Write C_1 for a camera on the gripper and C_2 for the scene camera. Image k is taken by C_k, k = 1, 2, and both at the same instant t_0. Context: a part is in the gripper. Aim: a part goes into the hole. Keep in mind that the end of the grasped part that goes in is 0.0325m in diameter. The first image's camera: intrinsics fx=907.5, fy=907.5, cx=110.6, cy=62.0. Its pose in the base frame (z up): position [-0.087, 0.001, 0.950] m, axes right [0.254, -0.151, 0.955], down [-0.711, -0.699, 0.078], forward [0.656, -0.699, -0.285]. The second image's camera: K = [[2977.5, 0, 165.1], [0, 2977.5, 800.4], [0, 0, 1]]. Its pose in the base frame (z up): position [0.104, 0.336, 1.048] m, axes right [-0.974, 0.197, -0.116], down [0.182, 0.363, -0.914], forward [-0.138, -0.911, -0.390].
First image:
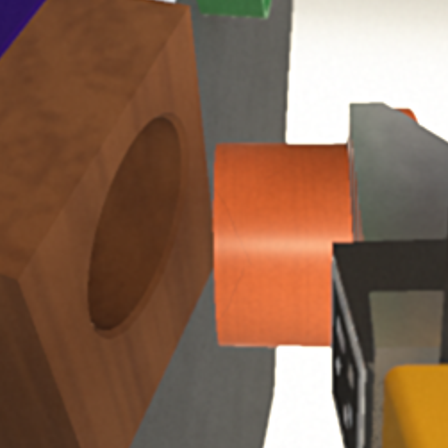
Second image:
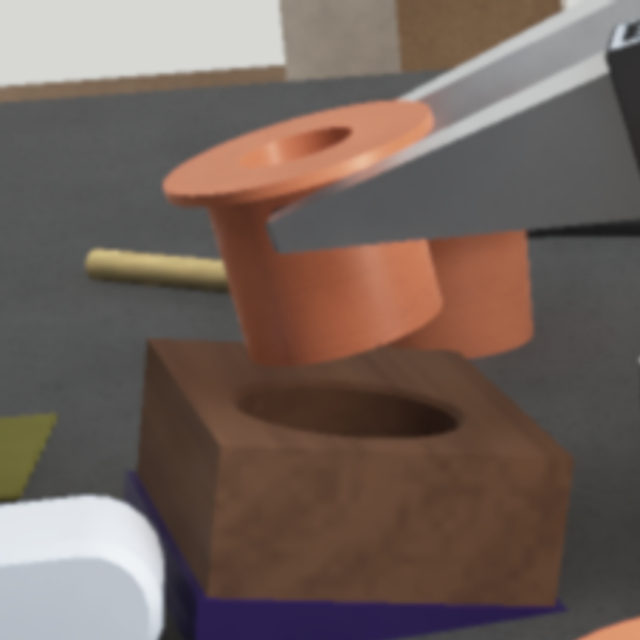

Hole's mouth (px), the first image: (143, 224)
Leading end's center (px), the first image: (218, 242)
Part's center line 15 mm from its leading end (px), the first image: (311, 243)
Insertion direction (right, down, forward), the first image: [-0.89, -0.21, 0.41]
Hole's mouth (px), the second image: (347, 408)
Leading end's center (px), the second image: (344, 328)
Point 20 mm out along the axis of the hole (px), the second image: (359, 287)
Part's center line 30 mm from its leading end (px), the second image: (296, 150)
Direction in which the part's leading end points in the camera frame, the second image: [0.28, 0.88, 0.39]
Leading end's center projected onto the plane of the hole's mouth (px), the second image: (337, 406)
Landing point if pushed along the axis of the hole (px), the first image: (147, 219)
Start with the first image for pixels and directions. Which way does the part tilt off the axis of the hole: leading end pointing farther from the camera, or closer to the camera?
Closer
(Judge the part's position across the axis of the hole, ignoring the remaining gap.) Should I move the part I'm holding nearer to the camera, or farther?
I should move it nearer.
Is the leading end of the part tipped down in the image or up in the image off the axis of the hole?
Down
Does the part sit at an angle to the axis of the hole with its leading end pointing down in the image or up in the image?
Down
